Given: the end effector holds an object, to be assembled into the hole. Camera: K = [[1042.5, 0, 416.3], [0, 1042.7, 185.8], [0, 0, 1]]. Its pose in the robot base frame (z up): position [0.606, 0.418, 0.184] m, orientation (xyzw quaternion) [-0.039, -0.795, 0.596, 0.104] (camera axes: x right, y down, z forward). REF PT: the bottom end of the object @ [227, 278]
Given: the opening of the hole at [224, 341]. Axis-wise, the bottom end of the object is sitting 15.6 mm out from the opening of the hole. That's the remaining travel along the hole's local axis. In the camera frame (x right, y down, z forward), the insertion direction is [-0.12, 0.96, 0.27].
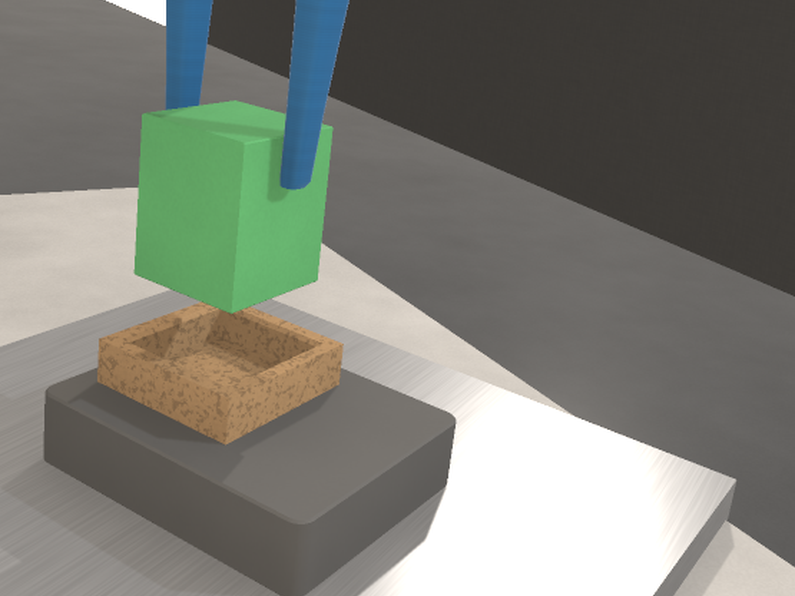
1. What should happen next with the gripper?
It's lined up and straight, so push it straight in.

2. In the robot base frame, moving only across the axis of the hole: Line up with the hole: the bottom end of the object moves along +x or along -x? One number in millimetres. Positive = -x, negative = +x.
+0.4

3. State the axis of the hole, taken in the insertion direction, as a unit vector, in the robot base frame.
[0.00, 0.00, -1.00]

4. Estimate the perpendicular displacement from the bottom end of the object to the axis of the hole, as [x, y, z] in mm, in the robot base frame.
[-0.4, -0.4, 0.0]
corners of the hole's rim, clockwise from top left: [127, 339], [221, 304], [317, 343], [228, 384]
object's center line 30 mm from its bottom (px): [237, 149]
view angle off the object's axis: 69°
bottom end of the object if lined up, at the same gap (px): [229, 277]
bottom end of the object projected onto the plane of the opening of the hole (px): [222, 342]
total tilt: 0°
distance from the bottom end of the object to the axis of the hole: 0.6 mm
